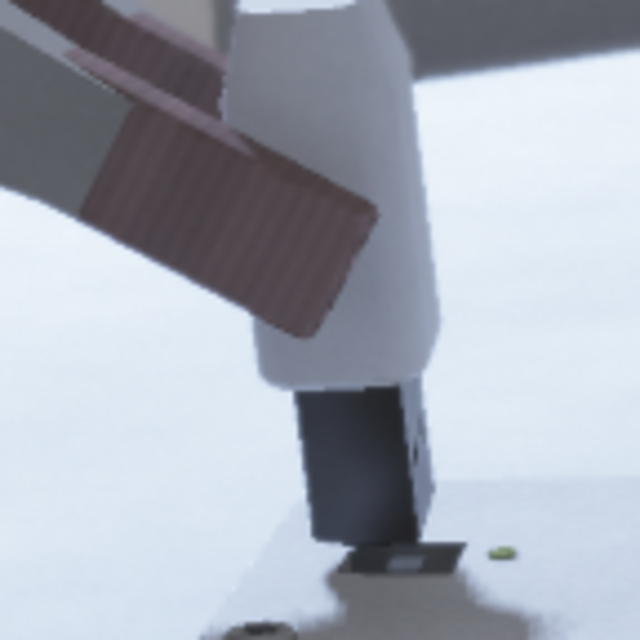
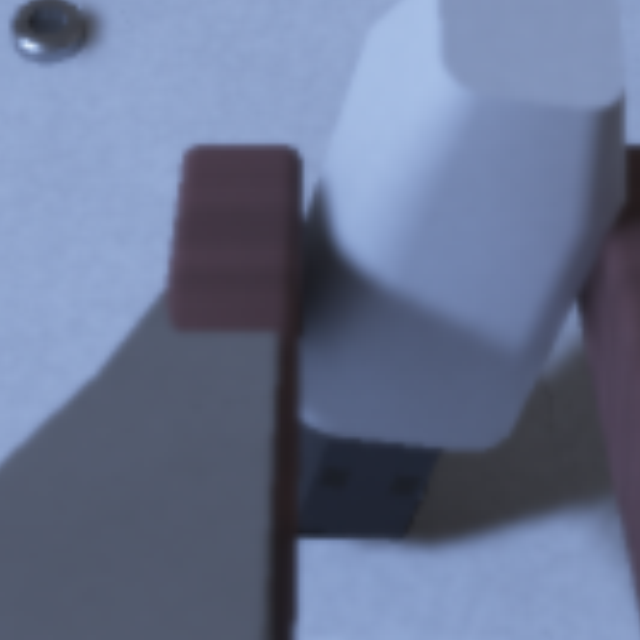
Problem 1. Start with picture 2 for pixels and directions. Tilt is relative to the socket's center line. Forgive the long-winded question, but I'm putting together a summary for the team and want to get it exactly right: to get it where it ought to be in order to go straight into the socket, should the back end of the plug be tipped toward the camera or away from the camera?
Away
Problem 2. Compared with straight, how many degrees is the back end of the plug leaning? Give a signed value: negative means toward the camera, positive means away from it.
-2°
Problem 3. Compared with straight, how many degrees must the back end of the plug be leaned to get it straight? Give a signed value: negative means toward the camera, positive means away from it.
+2°
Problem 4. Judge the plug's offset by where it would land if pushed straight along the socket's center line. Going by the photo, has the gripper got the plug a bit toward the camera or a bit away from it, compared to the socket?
A bit toward the camera, 2 mm.
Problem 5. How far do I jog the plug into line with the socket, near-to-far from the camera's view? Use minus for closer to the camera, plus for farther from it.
+2 mm
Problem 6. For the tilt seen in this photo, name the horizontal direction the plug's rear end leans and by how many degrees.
Right, 12°
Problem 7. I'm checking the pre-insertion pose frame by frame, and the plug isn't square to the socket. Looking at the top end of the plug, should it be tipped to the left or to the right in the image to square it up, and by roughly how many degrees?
To the left, about 12°
